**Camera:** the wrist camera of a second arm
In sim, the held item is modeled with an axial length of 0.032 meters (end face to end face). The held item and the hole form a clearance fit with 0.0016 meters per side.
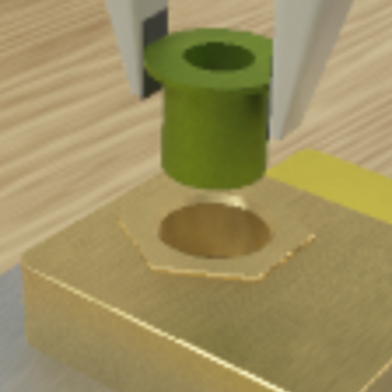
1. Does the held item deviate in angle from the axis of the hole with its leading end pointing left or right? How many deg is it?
0°

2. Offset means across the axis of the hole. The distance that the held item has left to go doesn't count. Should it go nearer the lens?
No

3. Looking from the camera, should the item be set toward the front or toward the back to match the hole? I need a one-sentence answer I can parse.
It should be set toward the back.

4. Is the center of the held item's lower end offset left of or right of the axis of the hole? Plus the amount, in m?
0.0012 m left

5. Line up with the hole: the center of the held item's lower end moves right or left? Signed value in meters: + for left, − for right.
-0.0012
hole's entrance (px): (214, 224)
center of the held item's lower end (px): (213, 164)
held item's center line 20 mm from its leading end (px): (217, 98)
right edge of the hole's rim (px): (270, 227)
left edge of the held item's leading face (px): (161, 161)
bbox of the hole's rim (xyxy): [159, 197, 270, 255]
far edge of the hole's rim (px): (216, 197)
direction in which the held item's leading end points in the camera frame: [-0.05, 0.84, 0.54]
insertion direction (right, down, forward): [-0.05, 0.84, 0.54]
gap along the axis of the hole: 0.0243 m
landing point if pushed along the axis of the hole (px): (210, 238)
